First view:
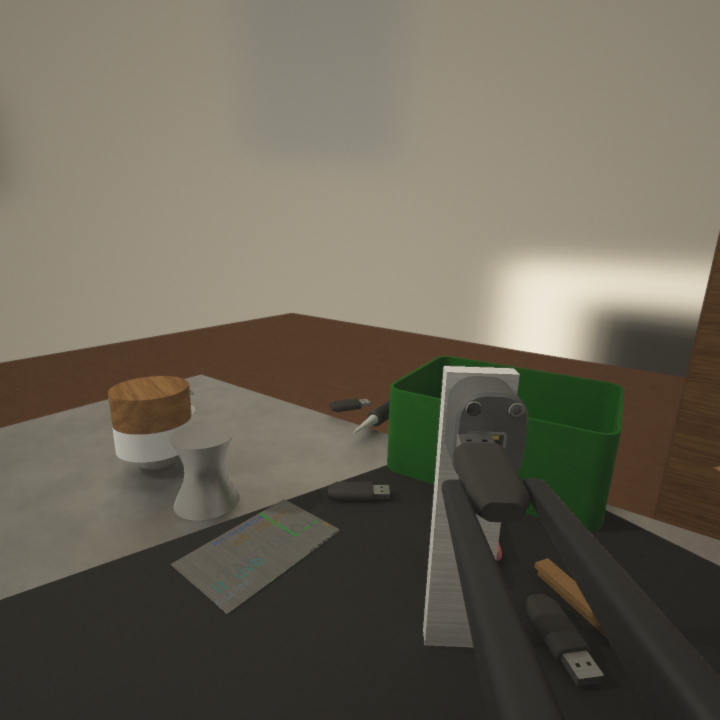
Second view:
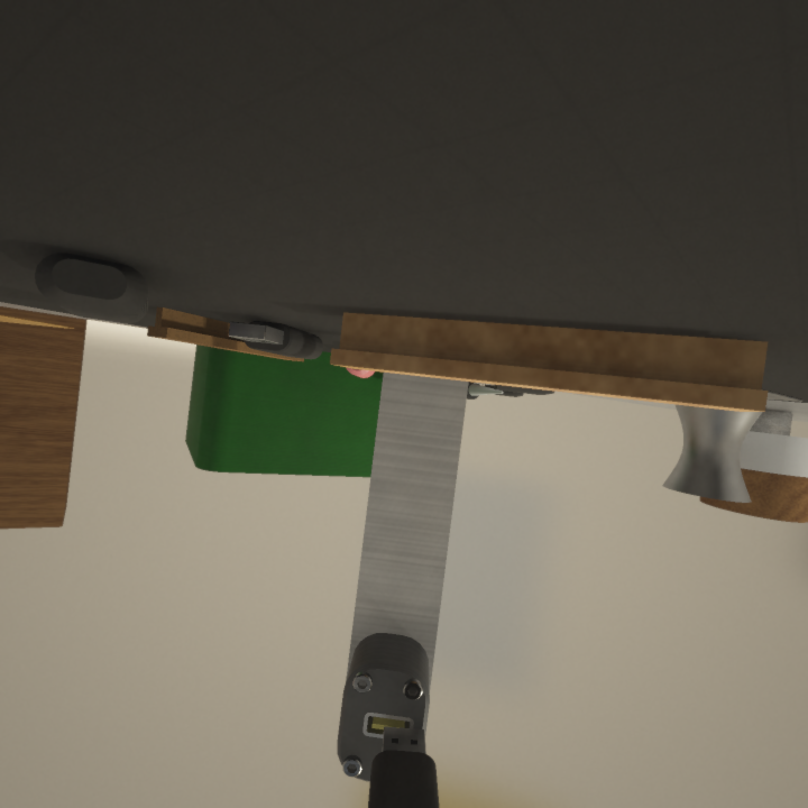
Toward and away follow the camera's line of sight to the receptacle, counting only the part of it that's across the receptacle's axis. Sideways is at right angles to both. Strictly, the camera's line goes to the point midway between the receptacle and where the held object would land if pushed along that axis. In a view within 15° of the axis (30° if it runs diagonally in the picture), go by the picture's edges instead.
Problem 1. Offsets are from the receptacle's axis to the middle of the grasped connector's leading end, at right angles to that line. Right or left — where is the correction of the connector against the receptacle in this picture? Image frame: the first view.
Right
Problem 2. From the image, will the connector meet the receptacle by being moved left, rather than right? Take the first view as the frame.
No
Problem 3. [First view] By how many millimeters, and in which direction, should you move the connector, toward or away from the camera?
3.1 mm away from the camera
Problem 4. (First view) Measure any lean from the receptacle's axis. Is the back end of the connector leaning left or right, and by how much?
Left, 1.6°
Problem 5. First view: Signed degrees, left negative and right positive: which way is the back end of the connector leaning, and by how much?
-1.6°
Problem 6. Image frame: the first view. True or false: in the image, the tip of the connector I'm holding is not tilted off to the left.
True
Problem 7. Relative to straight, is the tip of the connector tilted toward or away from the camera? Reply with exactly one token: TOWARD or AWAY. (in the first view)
AWAY
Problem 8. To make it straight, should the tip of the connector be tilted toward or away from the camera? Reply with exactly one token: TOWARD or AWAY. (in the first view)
TOWARD
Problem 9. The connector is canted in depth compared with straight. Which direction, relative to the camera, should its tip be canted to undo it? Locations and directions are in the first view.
Toward the camera
